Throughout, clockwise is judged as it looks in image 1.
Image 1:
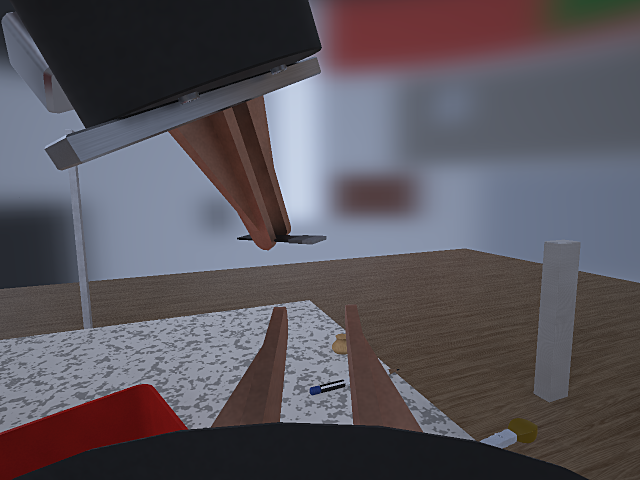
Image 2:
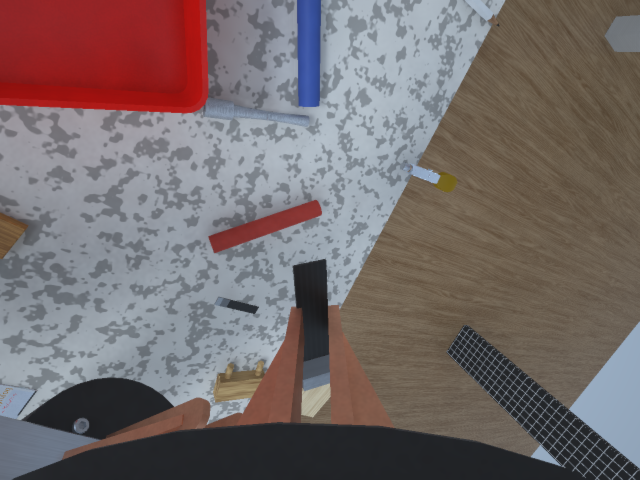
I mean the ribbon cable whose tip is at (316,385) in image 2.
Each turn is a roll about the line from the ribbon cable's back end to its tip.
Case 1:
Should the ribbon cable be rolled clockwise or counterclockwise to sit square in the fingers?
Counterclockwise
